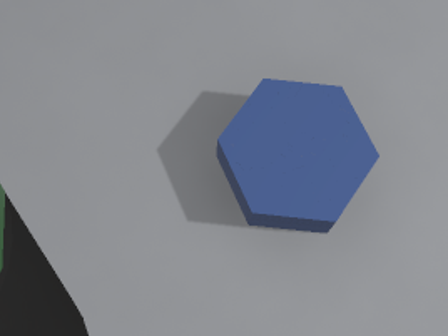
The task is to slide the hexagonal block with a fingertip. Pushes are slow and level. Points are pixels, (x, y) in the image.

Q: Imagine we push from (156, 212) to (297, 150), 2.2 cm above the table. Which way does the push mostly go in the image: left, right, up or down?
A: right

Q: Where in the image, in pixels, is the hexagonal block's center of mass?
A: (295, 155)

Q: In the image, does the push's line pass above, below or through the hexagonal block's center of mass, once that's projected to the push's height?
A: Through it

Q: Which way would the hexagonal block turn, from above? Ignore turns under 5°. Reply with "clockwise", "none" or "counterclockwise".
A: none
